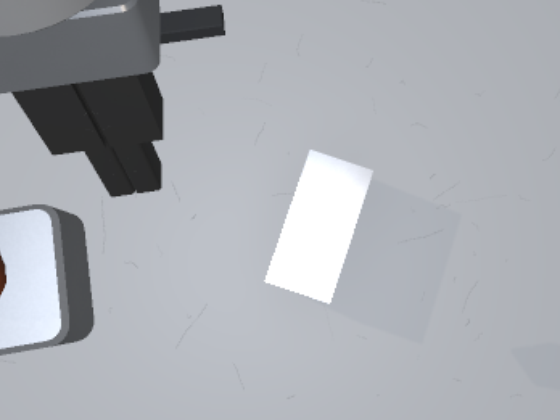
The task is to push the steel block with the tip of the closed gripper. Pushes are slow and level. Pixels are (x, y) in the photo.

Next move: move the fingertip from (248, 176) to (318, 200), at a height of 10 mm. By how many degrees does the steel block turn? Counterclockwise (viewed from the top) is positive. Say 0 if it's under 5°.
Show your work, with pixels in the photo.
In the photo, it goes mostly right.
The center of mass is at (319, 226).
The push's line passes above the center of mass.
Pushing right, above the center of mass, turns it clockwise.
Answer: -28
